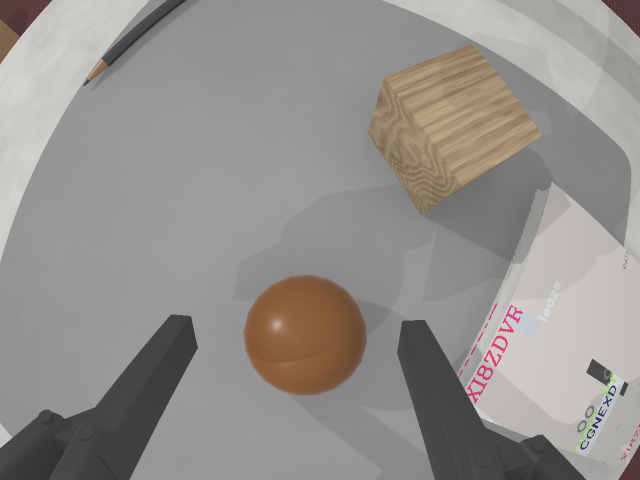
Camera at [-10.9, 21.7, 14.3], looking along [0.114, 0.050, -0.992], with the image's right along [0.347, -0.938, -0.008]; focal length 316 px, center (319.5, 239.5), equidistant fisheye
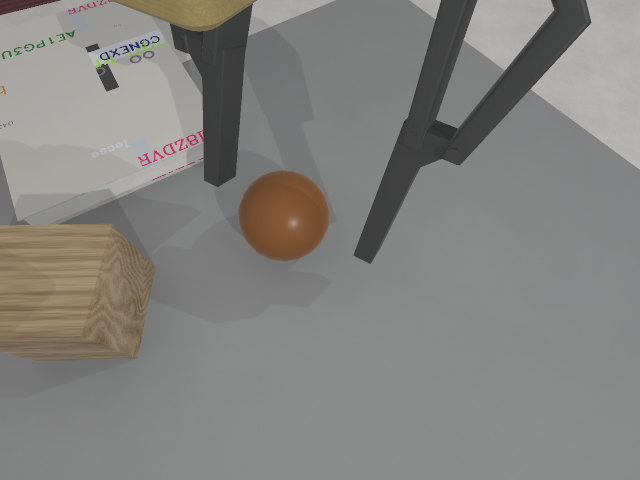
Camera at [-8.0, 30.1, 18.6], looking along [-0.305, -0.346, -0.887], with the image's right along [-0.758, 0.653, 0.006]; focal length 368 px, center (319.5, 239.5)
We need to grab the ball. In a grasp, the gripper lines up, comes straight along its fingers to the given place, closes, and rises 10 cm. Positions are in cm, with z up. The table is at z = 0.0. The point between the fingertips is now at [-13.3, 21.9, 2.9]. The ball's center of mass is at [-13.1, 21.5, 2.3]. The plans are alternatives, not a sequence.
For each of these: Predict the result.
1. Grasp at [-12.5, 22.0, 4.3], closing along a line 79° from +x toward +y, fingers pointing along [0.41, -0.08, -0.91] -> It slips out of the fingers as they lift.
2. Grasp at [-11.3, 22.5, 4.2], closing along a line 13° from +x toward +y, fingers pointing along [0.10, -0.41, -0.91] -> It slips out as the fingers close.
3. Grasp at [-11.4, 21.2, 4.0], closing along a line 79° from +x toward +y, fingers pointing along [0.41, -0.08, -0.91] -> It slips out of the fingers as they lift.
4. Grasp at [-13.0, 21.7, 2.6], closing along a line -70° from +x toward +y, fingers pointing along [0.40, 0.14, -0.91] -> It's held firmly, and lifts cleanly.
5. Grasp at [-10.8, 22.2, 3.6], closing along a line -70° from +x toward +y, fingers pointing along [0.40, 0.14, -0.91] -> It slips out as the fingers close.
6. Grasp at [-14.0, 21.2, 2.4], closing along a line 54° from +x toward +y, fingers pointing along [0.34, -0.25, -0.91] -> It's held firmly, and lifts cleanly.
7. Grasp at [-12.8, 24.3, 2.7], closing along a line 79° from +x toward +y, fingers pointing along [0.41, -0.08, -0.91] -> A finger hits the ball on the way in.
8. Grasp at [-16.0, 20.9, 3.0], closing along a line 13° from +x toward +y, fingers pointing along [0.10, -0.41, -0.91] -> A finger hits the ball on the way in.
